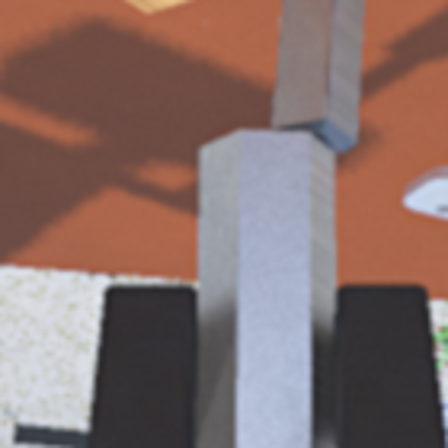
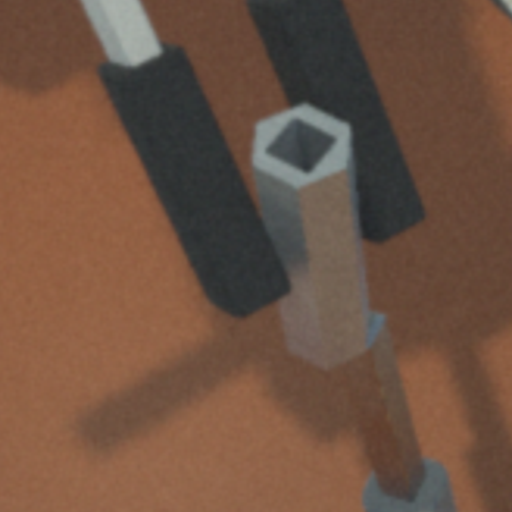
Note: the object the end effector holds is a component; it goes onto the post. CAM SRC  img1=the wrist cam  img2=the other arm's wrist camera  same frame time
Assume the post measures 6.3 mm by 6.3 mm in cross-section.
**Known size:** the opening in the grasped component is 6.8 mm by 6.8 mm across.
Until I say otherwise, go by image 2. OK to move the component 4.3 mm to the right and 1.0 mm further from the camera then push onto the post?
Not yet. Tilt the component's rear end 5° to the left and 4° further from the camera, pivoting on its leading end. Turn it 10° anticlockwise, as seen from its rear end. Then make that move, and guide it straight on.
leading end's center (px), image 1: [268, 148]
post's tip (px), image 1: [313, 145]
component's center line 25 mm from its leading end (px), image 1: [265, 405]
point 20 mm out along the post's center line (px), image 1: [300, 342]
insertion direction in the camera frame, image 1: [0.07, -0.89, 0.44]
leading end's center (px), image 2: [329, 333]
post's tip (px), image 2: [356, 323]
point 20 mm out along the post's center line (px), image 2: [331, 234]
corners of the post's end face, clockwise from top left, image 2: [347, 304], [380, 313], [365, 341], [333, 332]
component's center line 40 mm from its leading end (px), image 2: [302, 149]
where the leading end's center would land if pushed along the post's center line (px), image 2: [330, 336]
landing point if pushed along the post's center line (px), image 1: [268, 140]
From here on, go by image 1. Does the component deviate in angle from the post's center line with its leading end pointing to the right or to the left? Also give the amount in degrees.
left, 4°
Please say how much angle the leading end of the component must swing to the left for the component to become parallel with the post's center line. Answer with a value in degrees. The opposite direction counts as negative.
-4
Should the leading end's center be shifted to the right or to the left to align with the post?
right
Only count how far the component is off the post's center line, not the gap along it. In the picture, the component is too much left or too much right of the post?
Too much left
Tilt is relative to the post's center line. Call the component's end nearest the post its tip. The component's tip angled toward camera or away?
toward
